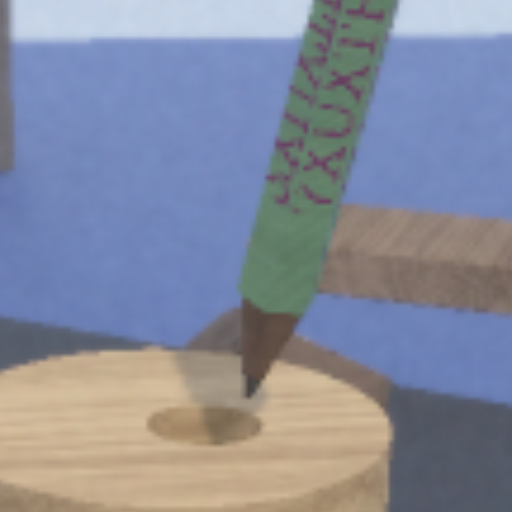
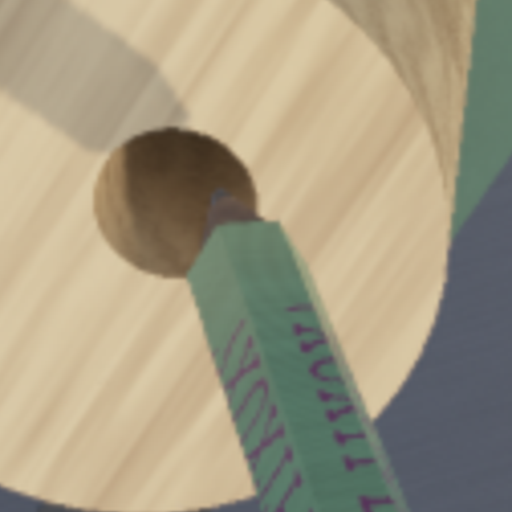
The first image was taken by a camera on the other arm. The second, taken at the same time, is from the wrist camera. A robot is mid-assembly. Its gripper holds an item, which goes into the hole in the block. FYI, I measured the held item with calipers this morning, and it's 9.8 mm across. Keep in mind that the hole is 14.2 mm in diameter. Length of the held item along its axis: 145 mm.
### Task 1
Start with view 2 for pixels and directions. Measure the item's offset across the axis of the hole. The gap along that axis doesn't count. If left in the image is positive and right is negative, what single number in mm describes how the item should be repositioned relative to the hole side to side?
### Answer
+3 mm
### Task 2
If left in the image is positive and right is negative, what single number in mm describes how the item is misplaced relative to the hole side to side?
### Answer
-3 mm
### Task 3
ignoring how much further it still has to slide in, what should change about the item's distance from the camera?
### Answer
make it farther
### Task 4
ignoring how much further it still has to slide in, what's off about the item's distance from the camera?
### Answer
it's too close
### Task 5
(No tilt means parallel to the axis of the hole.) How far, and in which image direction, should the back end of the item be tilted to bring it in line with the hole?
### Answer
16° to the left
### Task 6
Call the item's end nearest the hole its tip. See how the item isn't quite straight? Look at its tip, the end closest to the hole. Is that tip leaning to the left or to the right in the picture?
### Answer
Left
